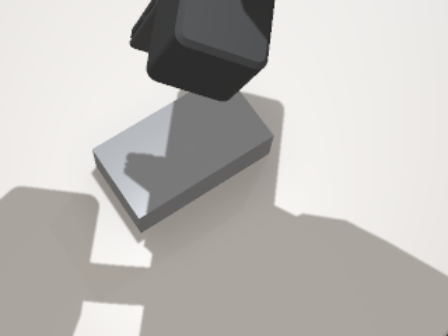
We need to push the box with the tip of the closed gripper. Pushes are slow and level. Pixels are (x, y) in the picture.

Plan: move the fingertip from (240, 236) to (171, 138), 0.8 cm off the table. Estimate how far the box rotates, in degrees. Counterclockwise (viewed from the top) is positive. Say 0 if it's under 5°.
0

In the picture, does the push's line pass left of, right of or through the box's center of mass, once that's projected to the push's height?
Through it

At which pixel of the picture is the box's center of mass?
(183, 151)

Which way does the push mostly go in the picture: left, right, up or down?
up
